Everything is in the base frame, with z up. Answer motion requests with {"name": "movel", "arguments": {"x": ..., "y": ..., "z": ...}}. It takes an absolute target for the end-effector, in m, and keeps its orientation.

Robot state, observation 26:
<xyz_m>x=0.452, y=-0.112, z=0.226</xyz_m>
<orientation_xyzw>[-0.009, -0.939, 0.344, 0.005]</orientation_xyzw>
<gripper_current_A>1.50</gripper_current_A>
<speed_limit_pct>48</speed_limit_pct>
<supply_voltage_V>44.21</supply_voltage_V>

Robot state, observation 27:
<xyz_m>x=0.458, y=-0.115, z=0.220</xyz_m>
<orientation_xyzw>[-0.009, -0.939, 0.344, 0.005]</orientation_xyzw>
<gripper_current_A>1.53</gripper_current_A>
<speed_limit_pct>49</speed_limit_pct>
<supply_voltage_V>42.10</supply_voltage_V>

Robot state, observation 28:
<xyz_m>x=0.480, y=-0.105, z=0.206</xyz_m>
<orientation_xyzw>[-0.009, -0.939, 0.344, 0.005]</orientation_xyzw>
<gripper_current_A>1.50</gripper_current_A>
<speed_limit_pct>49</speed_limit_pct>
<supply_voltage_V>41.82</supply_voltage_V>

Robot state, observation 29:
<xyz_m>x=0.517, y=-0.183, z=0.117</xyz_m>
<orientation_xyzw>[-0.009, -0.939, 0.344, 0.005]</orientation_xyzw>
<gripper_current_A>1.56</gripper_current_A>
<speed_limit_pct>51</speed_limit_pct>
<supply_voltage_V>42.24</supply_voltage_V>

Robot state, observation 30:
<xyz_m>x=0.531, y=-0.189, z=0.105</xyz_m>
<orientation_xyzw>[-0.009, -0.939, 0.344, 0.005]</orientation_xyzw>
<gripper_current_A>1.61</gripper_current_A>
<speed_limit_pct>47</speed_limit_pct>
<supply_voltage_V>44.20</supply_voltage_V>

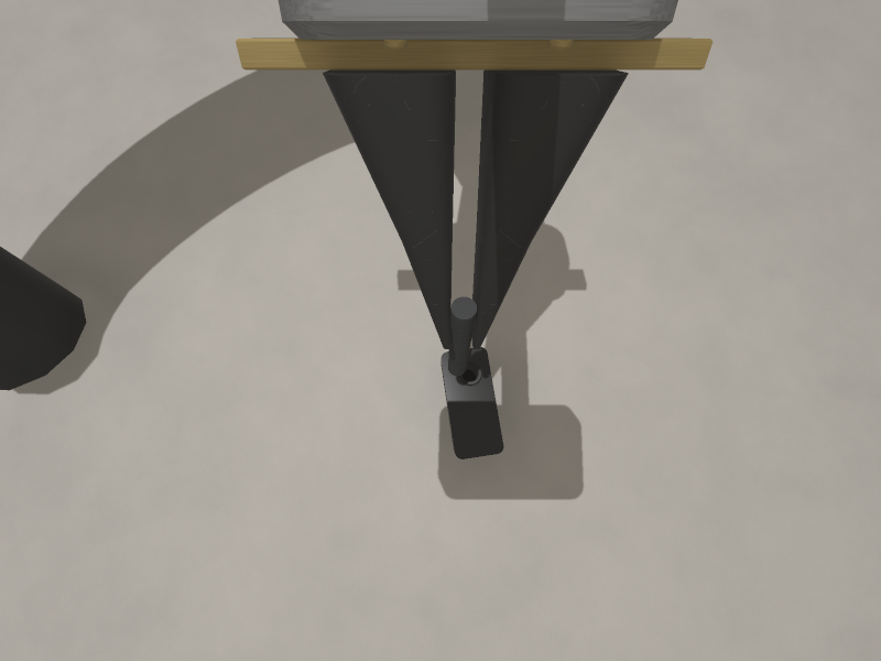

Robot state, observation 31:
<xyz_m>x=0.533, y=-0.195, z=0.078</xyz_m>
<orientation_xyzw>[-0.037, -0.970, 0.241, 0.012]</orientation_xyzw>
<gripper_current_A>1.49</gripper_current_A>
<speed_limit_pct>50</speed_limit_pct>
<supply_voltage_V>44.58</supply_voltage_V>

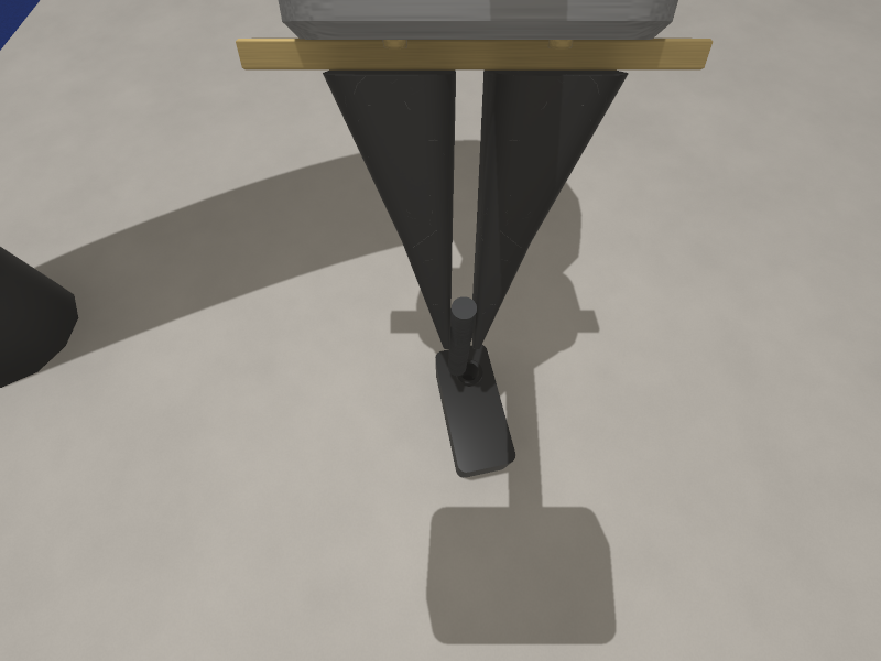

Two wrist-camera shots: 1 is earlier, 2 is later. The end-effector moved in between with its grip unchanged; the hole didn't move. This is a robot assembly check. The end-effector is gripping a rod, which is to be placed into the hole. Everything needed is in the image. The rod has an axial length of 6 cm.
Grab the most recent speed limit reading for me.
50%
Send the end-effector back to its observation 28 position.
{"name": "movel", "arguments": {"x": 0.480, "y": -0.105, "z": 0.206}}
